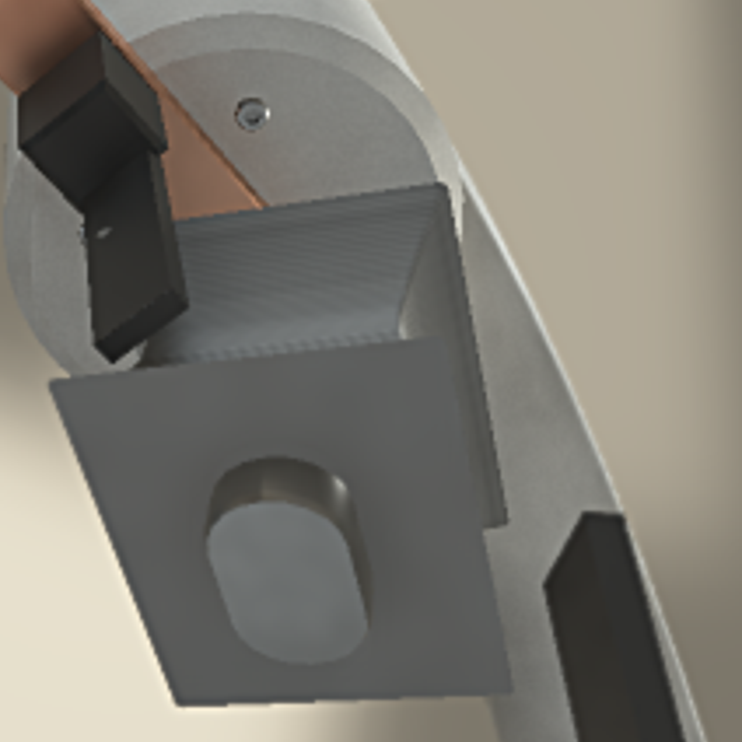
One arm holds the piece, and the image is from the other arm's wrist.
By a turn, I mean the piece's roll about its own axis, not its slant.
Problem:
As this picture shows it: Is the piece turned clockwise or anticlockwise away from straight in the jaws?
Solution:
Clockwise
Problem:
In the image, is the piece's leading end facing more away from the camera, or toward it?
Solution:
Toward
